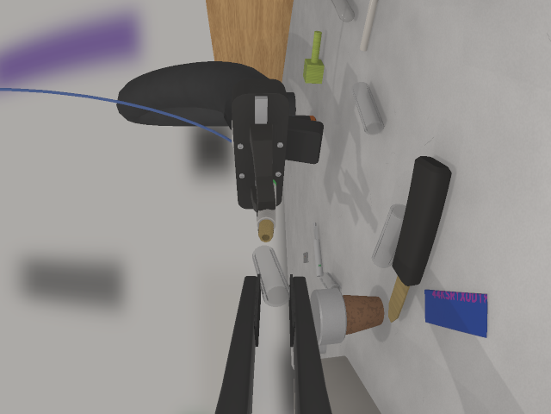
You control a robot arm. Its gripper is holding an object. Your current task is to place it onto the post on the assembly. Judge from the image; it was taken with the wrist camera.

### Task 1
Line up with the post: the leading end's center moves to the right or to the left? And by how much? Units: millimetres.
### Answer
Right, 0.6 mm
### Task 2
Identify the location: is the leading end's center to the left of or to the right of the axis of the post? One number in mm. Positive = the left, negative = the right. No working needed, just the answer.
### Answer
0.6
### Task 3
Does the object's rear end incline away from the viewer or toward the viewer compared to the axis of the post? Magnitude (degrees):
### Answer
Toward, 13°
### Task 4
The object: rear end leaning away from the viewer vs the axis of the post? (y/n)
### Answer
No
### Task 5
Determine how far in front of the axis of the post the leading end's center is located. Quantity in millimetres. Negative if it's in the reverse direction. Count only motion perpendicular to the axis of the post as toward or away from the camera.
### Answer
5.9
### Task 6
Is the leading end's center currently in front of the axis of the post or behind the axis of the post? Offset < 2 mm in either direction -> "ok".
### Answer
In front
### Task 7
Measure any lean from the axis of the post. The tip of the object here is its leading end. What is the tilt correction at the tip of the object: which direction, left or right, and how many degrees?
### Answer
Right, 11°
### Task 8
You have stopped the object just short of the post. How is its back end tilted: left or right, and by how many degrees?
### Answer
Right, 11°
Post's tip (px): [265, 237]
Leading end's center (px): [263, 255]
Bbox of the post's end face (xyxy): [259, 232, 271, 242]
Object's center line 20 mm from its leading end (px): [270, 274]
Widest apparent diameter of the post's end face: 12 px
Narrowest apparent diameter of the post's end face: 9 px
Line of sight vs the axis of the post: 38°
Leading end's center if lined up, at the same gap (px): [264, 263]
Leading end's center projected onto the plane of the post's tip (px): [265, 230]
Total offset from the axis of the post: 6.0 mm
